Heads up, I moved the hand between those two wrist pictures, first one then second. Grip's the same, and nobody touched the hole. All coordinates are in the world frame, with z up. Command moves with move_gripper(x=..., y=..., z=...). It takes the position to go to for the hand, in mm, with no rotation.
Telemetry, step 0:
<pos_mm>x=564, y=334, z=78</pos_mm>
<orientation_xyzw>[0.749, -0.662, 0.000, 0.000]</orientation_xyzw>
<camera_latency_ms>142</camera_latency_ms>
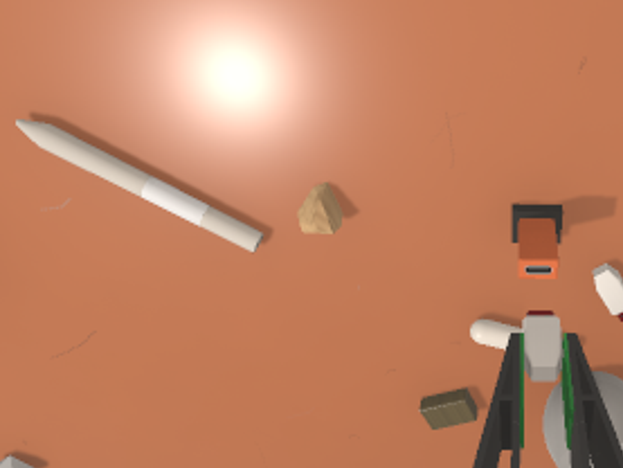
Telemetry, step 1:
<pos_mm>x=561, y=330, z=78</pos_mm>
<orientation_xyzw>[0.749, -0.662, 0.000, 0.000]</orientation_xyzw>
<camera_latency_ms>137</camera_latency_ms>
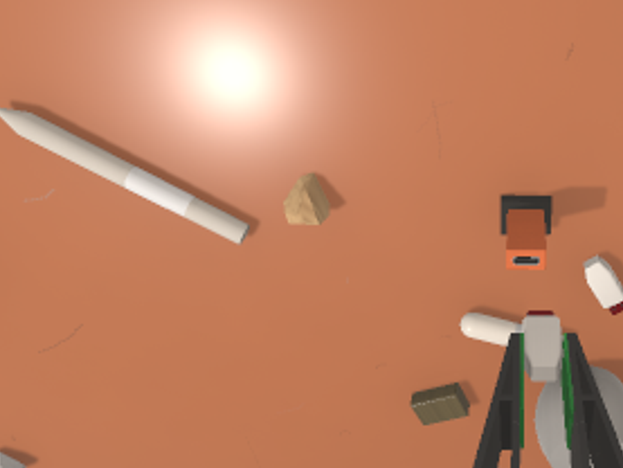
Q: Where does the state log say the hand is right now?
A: x=561, y=330, z=78
